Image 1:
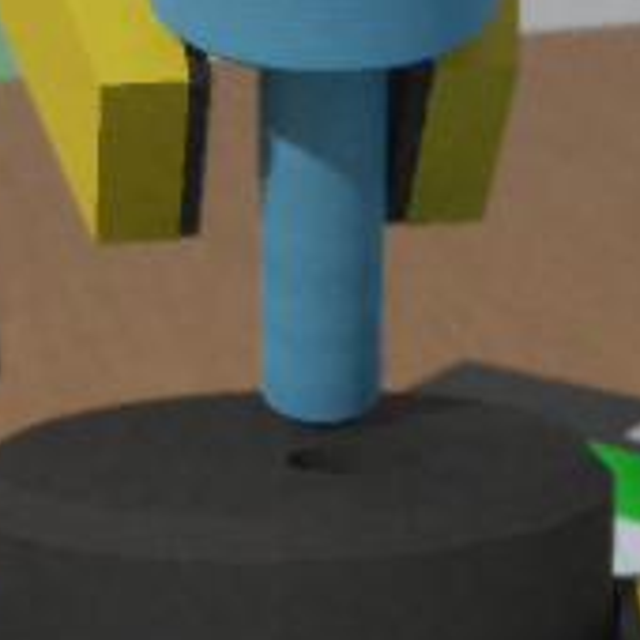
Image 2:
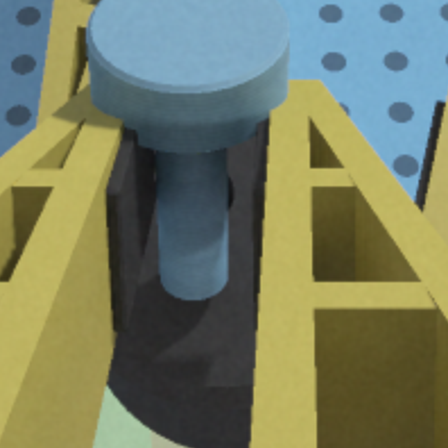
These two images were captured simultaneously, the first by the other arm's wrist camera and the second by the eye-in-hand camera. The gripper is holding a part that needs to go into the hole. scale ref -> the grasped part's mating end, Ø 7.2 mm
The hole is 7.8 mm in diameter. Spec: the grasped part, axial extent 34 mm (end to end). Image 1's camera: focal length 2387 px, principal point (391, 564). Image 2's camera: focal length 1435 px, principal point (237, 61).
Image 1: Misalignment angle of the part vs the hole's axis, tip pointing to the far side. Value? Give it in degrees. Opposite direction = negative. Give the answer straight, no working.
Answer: 24
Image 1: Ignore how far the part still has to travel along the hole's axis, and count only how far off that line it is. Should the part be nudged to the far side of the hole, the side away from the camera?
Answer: No
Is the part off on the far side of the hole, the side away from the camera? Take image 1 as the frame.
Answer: Yes
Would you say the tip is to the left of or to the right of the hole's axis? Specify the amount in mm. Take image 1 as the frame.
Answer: 1.8 mm left
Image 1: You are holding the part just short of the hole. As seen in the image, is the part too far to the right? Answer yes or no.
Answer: No
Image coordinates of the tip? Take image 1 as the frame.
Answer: (321, 391)
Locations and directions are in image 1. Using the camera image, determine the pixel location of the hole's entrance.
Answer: (353, 458)
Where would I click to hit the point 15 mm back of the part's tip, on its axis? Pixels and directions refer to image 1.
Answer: (322, 173)
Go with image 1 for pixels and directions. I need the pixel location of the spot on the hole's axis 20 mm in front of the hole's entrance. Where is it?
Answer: (347, 100)
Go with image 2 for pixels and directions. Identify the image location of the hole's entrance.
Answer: (199, 193)
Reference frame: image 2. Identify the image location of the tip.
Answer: (194, 277)
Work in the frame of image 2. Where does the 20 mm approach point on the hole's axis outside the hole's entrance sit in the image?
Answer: (182, 114)
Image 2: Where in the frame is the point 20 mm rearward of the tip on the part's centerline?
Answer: (190, 136)
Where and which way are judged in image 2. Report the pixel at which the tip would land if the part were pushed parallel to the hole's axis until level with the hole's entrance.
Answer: (195, 283)
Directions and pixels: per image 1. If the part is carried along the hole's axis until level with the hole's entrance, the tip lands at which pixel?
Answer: (322, 422)
